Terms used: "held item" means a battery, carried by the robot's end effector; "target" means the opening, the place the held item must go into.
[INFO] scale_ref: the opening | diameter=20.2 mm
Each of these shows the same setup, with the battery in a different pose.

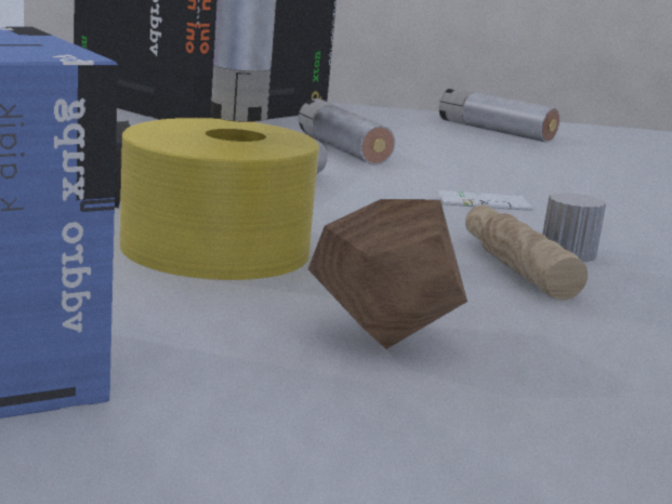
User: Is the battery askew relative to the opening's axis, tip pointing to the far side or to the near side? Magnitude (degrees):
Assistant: 0°
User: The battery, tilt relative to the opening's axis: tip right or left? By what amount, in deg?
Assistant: 0°
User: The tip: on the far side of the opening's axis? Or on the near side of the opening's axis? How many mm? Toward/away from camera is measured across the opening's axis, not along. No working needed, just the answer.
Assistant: 0 mm
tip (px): [238, 117]

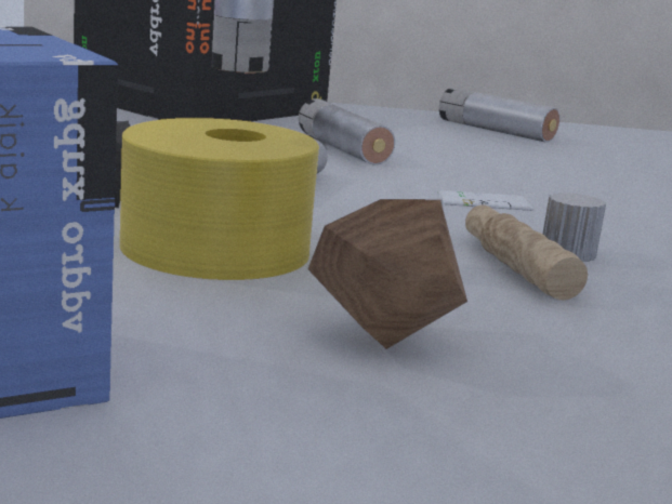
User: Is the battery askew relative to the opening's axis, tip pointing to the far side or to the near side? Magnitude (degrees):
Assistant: 0°
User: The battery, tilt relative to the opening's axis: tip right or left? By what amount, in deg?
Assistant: 0°
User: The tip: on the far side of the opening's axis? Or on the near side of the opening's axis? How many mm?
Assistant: 0 mm
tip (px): [239, 68]

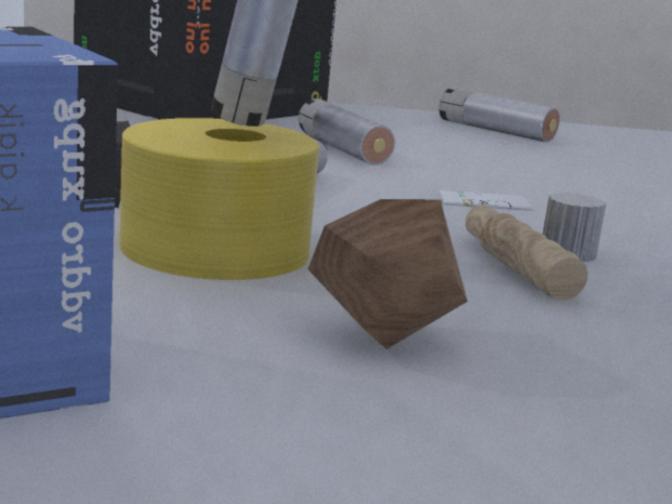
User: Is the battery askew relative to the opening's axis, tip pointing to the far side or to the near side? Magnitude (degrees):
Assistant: 6° to the far side
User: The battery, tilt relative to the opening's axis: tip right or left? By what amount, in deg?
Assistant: 10° left
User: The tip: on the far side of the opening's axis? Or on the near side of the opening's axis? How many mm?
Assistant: 4 mm to the far side
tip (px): [237, 116]

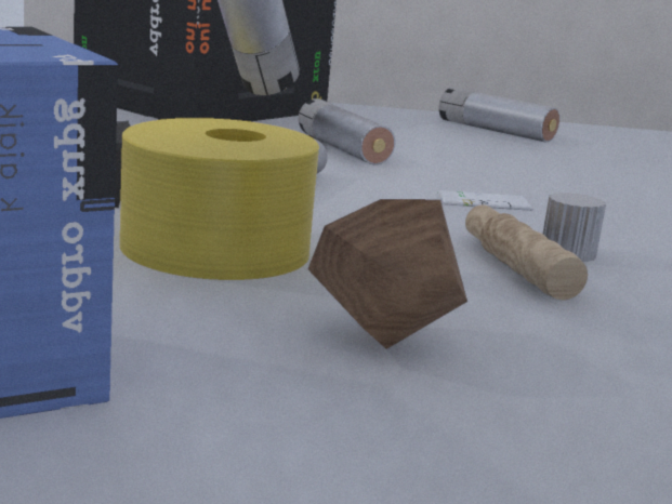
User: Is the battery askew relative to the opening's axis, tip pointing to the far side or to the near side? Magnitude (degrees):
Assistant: 29° to the far side
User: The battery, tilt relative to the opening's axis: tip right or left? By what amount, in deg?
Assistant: 16° right
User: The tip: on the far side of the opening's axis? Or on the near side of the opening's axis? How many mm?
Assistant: 6 mm to the near side
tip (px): [271, 76]

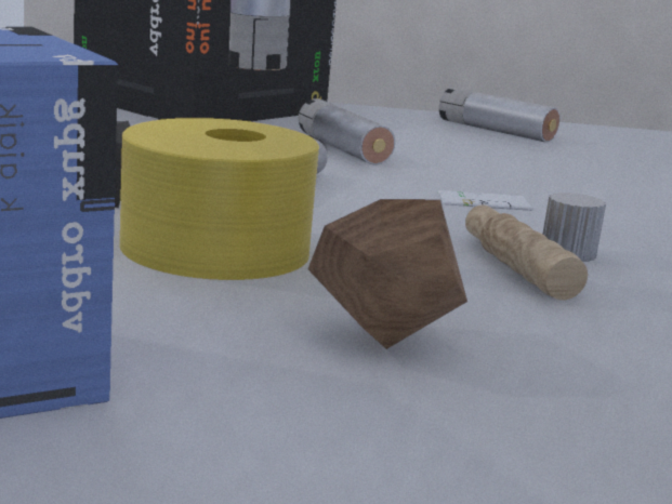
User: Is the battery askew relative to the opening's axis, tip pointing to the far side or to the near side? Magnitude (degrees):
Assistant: 0°
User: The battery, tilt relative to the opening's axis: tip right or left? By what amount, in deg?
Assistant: 1° right
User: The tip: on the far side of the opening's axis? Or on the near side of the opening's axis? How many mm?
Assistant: 4 mm to the near side
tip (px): [257, 66]

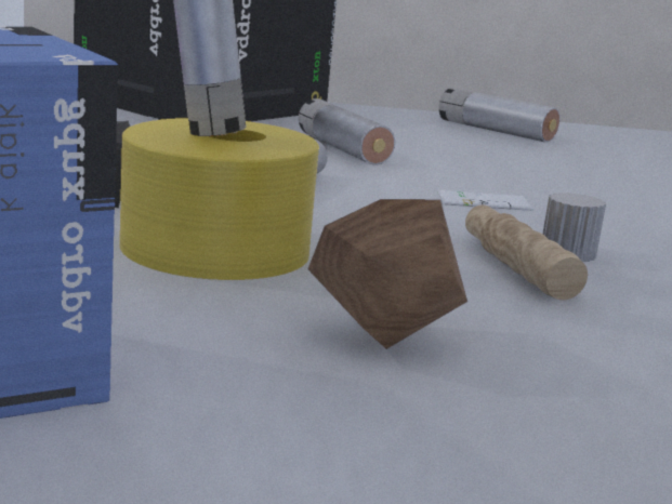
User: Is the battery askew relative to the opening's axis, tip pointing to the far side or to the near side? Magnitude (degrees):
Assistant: 2° to the near side
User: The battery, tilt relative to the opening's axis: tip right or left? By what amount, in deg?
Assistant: 10° right
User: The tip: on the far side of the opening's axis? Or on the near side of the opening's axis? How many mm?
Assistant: 4 mm to the near side
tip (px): [218, 131]

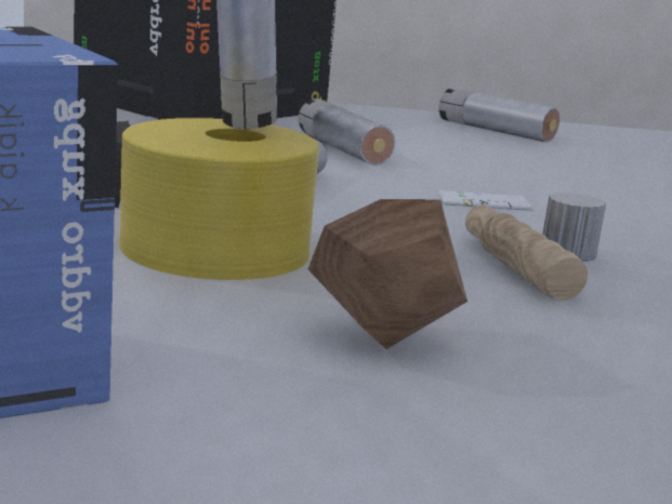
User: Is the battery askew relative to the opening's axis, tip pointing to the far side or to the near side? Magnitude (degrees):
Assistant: 9° to the far side
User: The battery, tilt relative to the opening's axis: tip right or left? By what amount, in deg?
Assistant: 6° right
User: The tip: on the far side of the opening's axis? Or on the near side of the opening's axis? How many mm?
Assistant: 9 mm to the far side
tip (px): [249, 120]

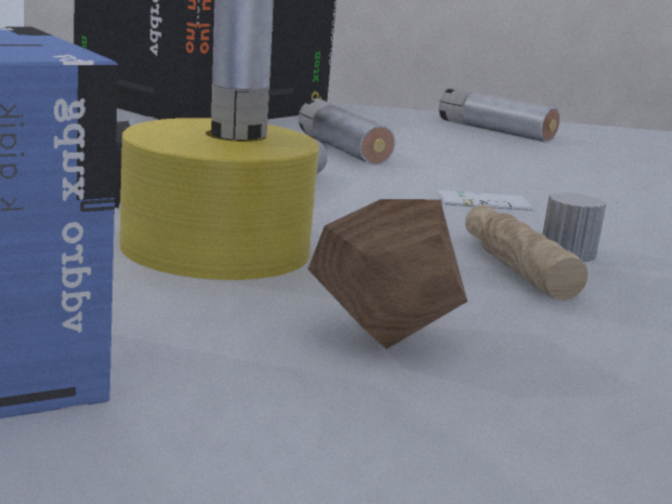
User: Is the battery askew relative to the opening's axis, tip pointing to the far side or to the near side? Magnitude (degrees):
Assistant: 0°
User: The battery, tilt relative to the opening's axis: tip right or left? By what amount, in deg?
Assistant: 2° right
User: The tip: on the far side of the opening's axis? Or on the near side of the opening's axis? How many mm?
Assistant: 2 mm to the near side
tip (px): [238, 134]
